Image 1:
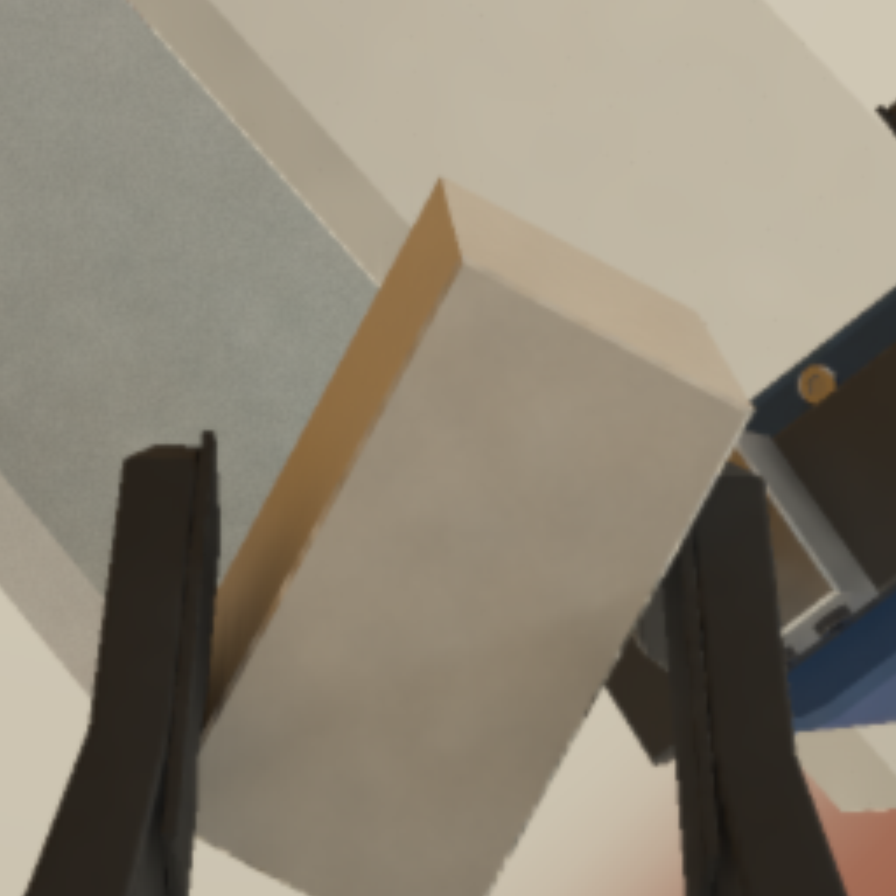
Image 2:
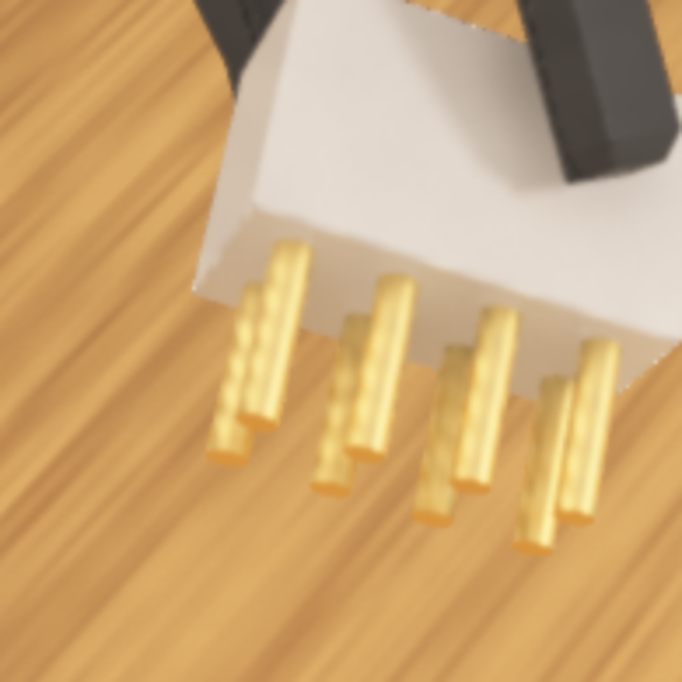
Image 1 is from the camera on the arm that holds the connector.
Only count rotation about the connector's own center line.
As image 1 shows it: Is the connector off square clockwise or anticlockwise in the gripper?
Clockwise
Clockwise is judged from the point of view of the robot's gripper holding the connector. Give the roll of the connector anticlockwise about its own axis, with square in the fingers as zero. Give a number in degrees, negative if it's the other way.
-27
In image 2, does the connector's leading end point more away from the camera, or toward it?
Toward
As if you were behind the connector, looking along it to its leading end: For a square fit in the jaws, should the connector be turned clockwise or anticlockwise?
Anticlockwise
